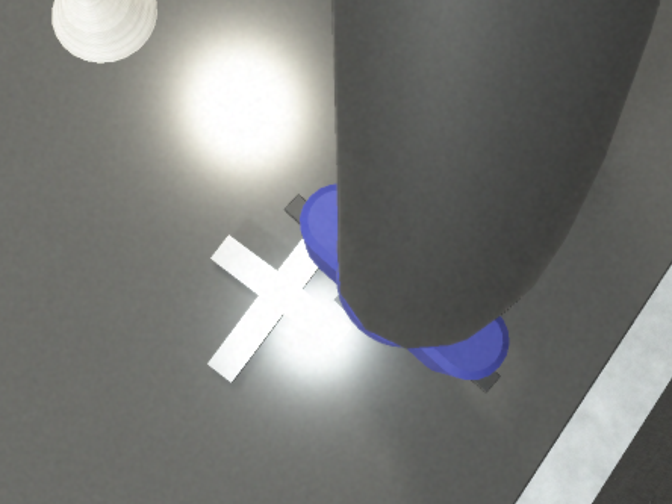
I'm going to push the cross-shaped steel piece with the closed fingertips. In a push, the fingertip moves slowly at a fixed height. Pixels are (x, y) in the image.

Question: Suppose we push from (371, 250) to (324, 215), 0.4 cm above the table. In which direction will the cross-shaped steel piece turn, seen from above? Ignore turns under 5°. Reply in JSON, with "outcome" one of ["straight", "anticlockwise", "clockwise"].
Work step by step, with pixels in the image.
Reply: In the image, it goes mostly left.
The center of mass is at (281, 292).
The push's line passes above the center of mass.
Pushing left, above the center of mass, turns it counterclockwise.
Answer: {"outcome": "anticlockwise"}
